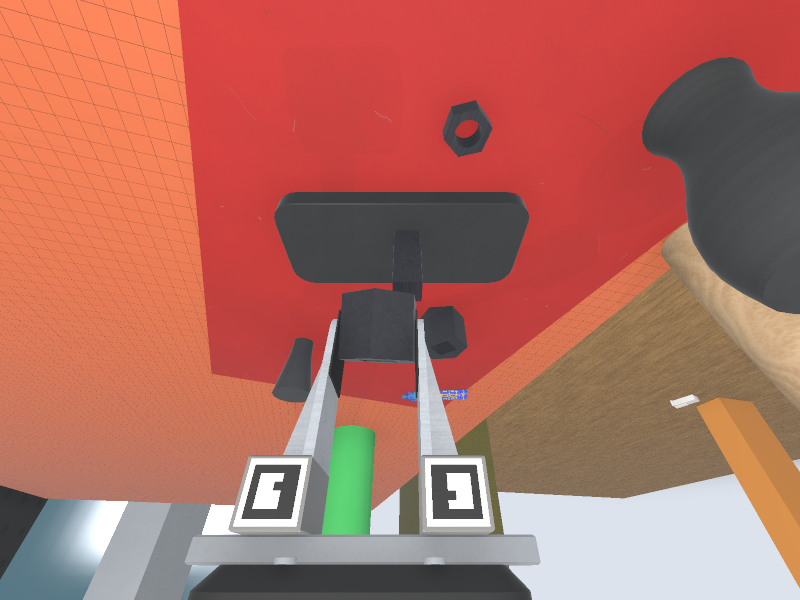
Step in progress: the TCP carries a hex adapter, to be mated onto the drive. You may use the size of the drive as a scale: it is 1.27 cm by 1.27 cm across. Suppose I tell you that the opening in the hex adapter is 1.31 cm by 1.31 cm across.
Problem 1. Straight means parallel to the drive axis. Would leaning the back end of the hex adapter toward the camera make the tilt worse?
No
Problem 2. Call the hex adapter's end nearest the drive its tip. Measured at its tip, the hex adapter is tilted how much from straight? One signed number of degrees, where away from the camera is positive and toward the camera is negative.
-27°
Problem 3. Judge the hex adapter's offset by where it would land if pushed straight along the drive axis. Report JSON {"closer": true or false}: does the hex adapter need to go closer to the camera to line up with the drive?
{"closer": false}
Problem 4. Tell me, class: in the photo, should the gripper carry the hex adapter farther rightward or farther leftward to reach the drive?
It should carry it farther rightward.
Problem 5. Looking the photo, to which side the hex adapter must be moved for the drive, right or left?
Right
